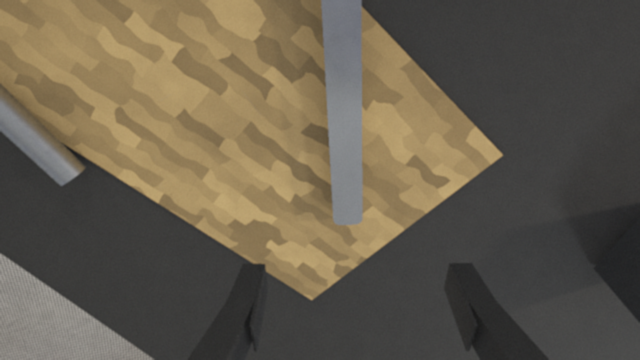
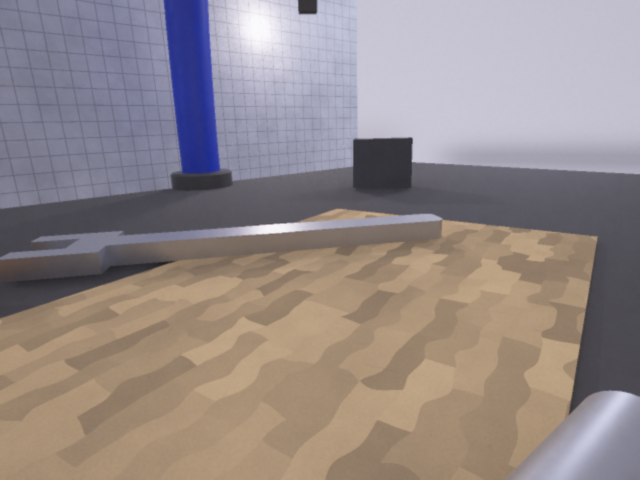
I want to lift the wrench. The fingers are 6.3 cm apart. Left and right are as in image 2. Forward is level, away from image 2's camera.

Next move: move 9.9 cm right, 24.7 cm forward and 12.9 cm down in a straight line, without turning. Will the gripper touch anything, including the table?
Yes
